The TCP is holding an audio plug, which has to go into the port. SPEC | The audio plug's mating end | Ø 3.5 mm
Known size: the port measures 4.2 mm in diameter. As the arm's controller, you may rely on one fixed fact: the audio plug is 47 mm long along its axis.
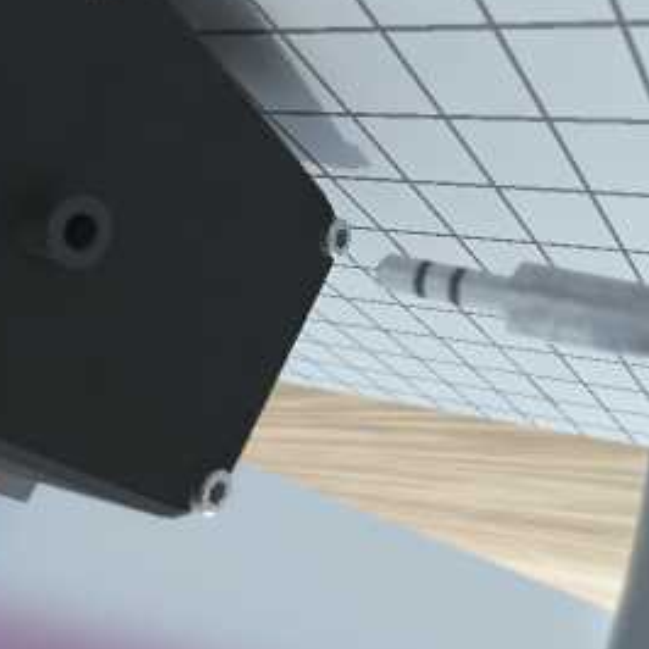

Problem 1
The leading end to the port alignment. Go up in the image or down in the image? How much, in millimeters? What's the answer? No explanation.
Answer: 2 mm down
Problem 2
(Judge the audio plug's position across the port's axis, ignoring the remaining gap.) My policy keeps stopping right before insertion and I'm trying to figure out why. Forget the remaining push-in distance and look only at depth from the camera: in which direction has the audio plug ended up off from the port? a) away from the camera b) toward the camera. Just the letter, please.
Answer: b
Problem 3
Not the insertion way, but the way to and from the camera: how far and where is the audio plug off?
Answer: 2 mm too close to the camera
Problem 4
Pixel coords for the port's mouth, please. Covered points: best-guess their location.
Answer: (80, 231)
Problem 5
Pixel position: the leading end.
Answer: (383, 270)
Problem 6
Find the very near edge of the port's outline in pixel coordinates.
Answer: (63, 228)
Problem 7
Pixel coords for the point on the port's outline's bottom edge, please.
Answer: (76, 250)
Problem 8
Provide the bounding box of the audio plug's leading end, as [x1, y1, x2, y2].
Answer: [376, 258, 390, 283]
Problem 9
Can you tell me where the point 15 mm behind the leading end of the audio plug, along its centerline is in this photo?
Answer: (530, 299)
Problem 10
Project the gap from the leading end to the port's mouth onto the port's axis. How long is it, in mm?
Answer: 37 mm
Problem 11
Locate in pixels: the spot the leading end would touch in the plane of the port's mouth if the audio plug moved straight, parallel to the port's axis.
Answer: (68, 208)
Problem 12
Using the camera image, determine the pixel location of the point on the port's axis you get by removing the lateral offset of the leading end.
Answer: (389, 295)
